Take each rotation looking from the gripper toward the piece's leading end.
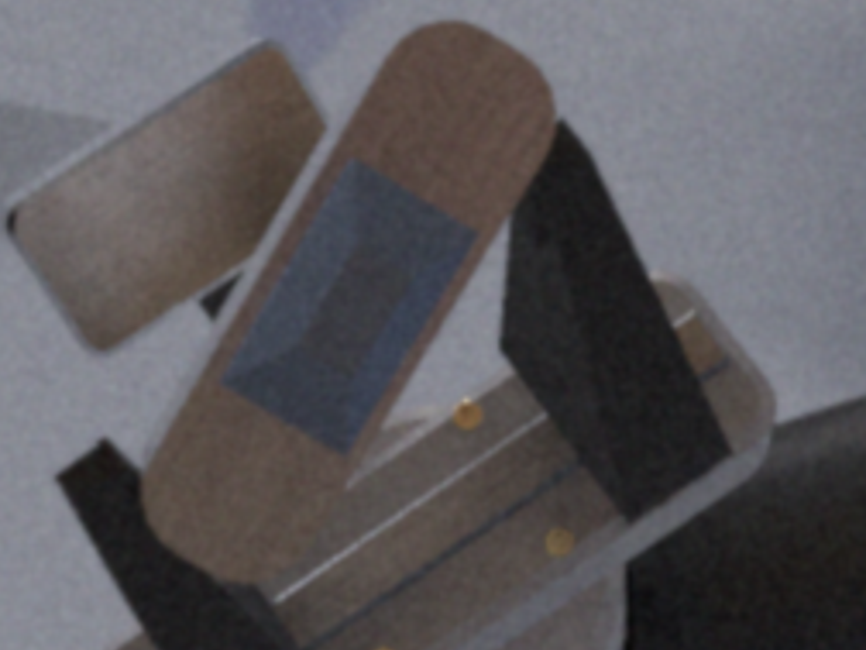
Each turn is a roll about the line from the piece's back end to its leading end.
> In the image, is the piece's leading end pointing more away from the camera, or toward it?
Toward
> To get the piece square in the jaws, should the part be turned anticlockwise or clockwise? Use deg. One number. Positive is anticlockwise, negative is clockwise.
25
